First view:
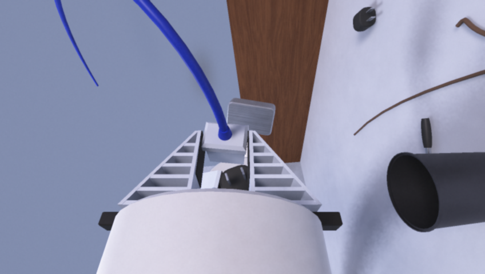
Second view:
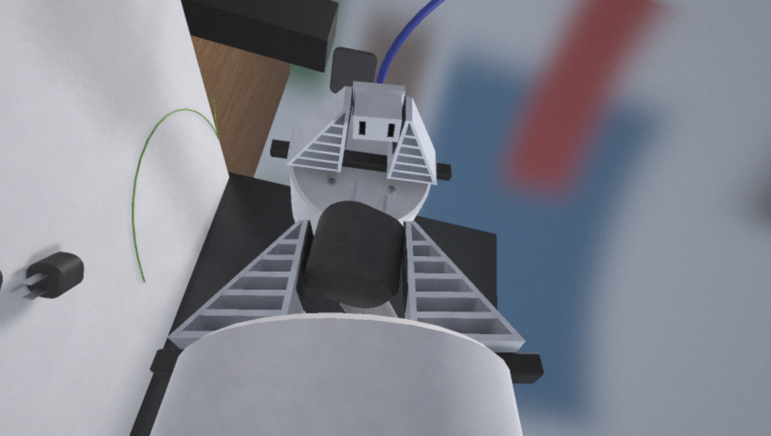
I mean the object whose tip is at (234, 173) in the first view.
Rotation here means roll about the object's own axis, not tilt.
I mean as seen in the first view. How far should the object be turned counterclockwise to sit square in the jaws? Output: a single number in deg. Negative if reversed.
-30
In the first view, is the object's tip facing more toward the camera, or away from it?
Toward
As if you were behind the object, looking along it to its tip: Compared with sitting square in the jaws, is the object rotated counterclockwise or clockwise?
Clockwise
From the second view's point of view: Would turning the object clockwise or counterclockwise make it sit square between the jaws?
Counterclockwise
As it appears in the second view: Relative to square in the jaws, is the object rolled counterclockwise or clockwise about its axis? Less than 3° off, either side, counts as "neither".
Clockwise
